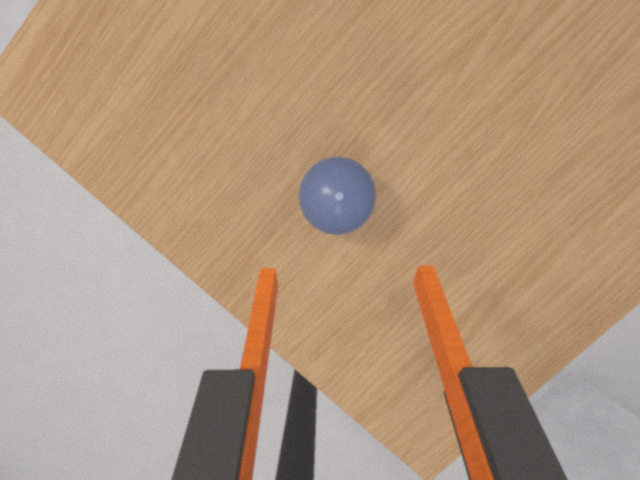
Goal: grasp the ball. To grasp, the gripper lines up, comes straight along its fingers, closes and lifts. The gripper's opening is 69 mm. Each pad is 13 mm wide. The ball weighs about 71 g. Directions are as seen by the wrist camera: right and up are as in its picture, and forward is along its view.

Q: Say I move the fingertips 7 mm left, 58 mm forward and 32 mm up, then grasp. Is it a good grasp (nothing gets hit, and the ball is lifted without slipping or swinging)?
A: No.

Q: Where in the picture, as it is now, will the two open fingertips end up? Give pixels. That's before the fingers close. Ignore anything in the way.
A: [280, 219] and [377, 217]
